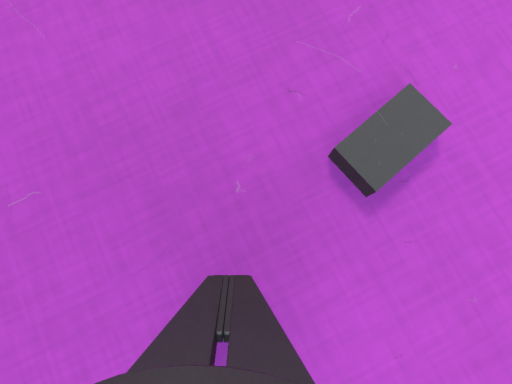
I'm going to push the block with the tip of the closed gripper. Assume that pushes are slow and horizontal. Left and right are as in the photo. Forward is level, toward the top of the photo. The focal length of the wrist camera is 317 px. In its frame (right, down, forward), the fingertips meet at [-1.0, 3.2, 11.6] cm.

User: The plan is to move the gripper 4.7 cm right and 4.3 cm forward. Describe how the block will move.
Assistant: It slides along with almost no turn.

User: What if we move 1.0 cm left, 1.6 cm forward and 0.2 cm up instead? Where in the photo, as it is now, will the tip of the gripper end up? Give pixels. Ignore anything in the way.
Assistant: [202, 235]

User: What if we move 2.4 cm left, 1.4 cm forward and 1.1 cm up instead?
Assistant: [156, 237]
